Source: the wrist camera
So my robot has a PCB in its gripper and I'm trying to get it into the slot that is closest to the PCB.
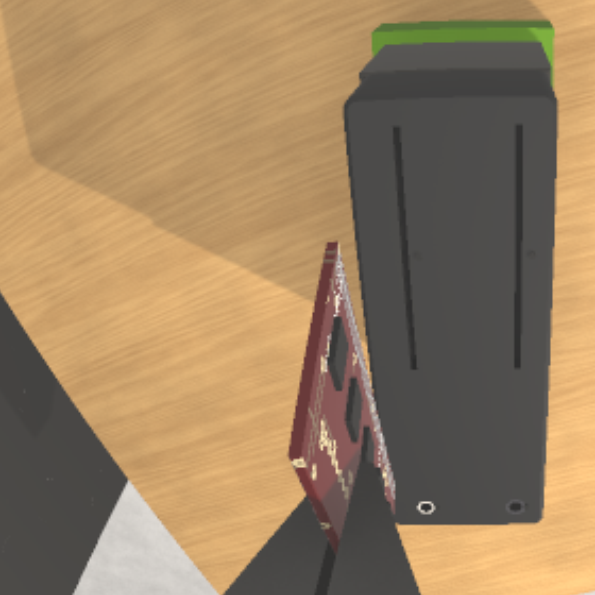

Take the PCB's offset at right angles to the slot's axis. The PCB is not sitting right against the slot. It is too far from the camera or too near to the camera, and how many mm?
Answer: Too near to the camera, by 10 mm.

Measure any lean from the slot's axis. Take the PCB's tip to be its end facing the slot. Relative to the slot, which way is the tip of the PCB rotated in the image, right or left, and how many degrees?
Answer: Left, 5 degrees

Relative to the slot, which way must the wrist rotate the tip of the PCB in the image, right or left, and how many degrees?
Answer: Right, 5 degrees

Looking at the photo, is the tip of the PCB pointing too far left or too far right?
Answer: It's pointing too far left.

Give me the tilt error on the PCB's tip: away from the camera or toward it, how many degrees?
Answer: Toward the camera, 20°

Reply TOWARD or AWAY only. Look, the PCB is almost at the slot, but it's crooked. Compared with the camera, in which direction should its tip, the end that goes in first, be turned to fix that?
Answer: AWAY
